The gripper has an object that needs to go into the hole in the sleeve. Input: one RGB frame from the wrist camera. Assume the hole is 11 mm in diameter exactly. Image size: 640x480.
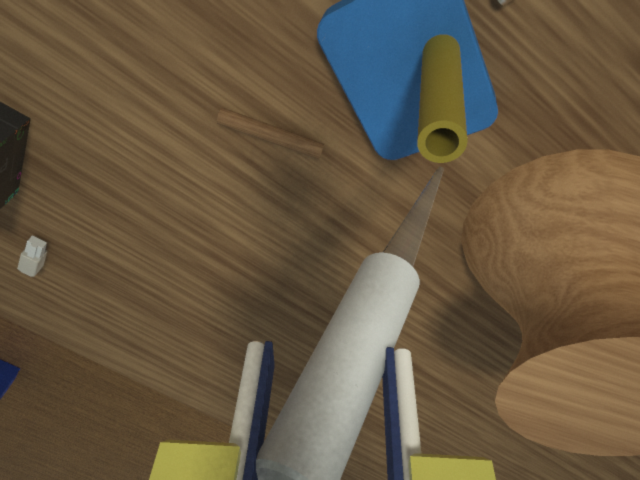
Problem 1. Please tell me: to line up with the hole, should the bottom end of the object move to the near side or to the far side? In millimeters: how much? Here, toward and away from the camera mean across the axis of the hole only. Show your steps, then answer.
Leading end at (440, 169), hole at (442, 142)
Gap along the axis ≈ 10.9 mm
Pushed straight in, it lands at (440, 150)
Its miss has a component of 8.3 px to the far side
Scale that way ≈ 2.56 px/mm
Offset = 8.3 / 2.56 = 3.2 mm
=> Near side, 3.2 mm

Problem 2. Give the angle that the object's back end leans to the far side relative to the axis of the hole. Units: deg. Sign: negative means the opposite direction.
-3

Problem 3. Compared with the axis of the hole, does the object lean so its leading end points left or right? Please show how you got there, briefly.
Leading end at (440, 169)
50 mm back along its center line: (391, 272)
If it were straight, that would be at (441, 283)
The difference has a component of 49.8 px left
At about 4.04 px/mm, that's 49.8 / 4.04 = 12.3 mm
Its back end leans asin(12.3 / 50) = 14° that way, so its leading end points right
=> Right
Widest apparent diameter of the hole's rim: 34 px
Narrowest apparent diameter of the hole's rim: 28 px
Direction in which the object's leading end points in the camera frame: [0.42, -0.62, 0.66]
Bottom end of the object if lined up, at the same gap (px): (442, 160)
